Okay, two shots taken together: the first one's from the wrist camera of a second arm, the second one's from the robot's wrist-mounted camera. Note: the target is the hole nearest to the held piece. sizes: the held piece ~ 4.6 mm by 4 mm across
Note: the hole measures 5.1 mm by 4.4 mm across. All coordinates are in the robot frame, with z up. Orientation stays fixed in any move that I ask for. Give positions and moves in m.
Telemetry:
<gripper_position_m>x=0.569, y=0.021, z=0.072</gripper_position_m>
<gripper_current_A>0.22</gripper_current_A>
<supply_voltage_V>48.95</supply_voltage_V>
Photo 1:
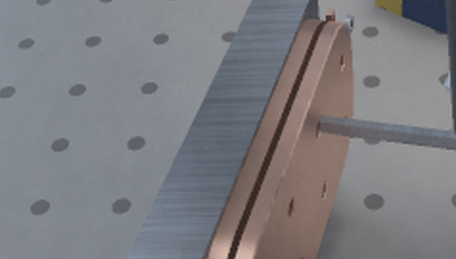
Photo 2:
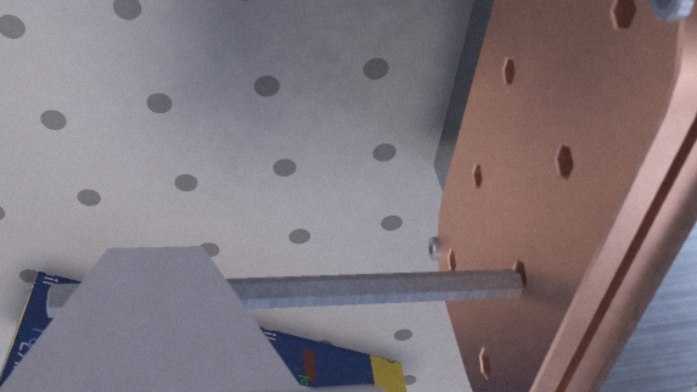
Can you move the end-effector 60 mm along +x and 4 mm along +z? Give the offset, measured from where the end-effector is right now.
x=0.060, y=0.000, z=0.004
